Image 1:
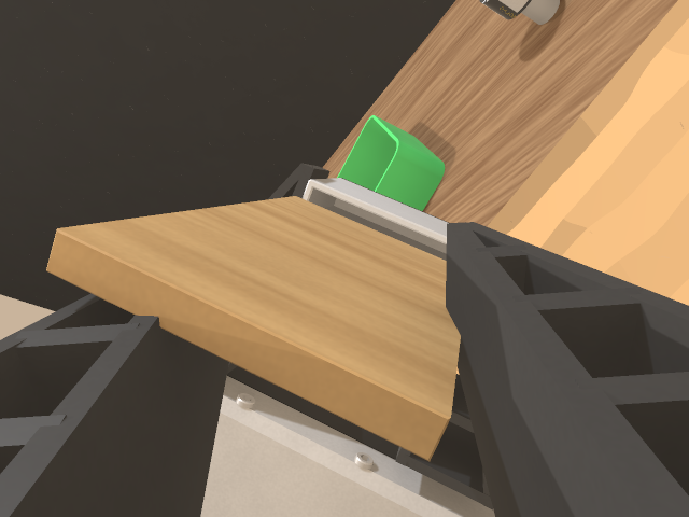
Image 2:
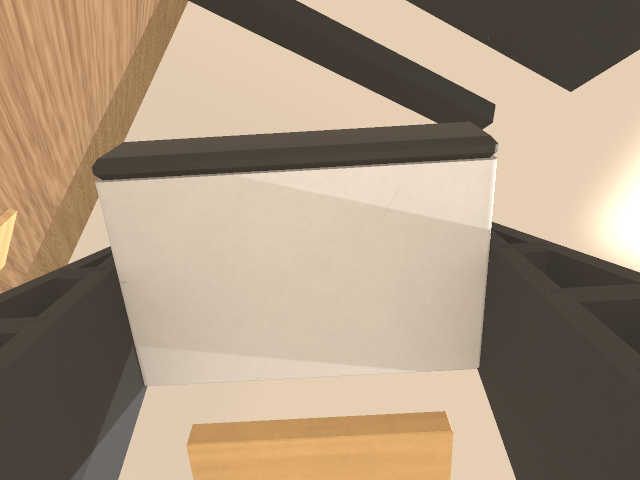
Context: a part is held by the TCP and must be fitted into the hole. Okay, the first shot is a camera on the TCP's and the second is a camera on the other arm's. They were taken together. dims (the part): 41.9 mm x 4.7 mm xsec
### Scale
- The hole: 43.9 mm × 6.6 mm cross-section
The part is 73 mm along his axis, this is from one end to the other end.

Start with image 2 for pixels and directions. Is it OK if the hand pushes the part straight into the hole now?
Yes. It's lined up and straight, so guide it straight in.

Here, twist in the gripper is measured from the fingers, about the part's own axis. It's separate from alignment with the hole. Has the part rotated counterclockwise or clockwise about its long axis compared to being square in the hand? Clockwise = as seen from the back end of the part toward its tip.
Clockwise
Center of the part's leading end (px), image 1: (376, 241)
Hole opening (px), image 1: (387, 234)
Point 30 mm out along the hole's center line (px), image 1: (362, 252)
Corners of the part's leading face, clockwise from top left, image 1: (295, 195), (468, 270), (459, 289), (289, 214)
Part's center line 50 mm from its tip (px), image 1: (307, 288)
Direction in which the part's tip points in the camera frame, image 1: [0.24, -0.15, 0.96]
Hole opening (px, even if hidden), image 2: (311, 357)
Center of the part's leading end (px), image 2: (319, 427)
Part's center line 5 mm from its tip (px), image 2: (320, 450)
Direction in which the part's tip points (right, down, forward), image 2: [-0.06, -0.91, -0.40]
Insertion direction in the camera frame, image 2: [-0.06, -0.91, -0.40]
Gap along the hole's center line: 13.6 mm
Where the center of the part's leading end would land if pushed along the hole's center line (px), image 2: (313, 357)
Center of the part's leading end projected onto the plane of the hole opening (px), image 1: (386, 234)
